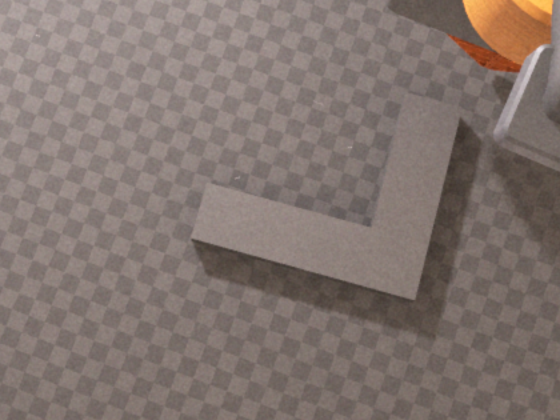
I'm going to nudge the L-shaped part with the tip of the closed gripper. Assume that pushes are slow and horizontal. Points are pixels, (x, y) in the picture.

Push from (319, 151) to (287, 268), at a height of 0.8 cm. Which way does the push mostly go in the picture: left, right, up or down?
down

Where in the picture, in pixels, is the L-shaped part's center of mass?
(350, 213)

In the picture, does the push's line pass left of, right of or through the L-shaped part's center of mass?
Left of it

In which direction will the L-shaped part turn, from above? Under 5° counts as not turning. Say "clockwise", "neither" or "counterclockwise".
counterclockwise
